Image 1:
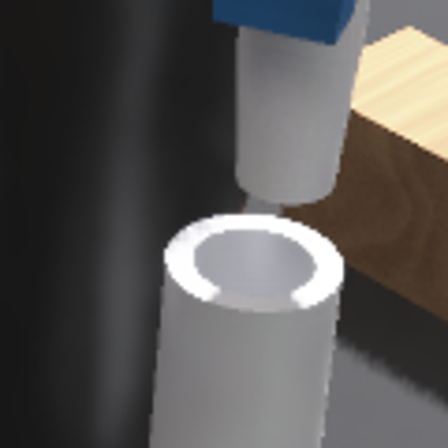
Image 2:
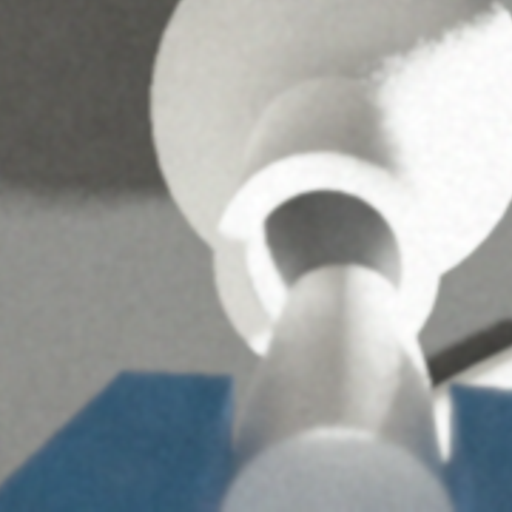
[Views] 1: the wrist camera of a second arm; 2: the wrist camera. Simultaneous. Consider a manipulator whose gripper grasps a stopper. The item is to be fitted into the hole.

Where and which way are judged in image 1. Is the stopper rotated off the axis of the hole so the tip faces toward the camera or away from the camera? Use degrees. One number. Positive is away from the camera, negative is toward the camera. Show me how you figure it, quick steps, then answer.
Tip at (285, 178)
10 mm back along its center line: (295, 88)
If it were straight, that would be at (295, 88)
The difference has a component of 0.6 px away from the camera
At about 5.2 px/mm, that's 0.6 / 5.2 = 0.1 mm
Its rear end leans asin(0.1 / 10) = 1° that way, so its tip points toward the camera
Answer: -1
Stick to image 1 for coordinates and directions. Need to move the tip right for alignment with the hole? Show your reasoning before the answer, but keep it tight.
Tip at (285, 178), hole at (254, 262)
Gap along the axis ≈ 9.2 mm
Pushed straight in, it lands at (276, 258)
Its miss has a component of 21.3 px right
Scale that way ≈ 10.05 px/mm
Offset = 21.3 / 10.05 = 2.1 mm
Answer: no
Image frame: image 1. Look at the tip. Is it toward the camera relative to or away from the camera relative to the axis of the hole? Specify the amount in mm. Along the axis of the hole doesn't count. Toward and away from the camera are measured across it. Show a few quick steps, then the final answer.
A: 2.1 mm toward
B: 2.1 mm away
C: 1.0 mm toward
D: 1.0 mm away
Image 1: tip at (285, 178), hole at (254, 262)
Image 2: tip at (342, 331), hole at (325, 265)
Let g be the gap along the axis, d the offset away from image 1's camera, and s the offset to the right in image 1
s ≈ 2.1 mm
In image 1 it looks 8.4 mm out along the axis: 0.84 g + 0.54 d = 8.4
In image 2 it looks 1.6 mm across the axis (right is positive): 0.96 d + 0.3 s = 1.6
Solving: g = 9.4 mm, d = 1.0 mm
Answer: D
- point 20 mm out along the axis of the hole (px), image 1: (273, 85)
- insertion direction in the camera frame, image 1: [-0.05, 0.79, 0.61]
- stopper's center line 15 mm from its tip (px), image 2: (340, 417)
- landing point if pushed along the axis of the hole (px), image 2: (344, 288)
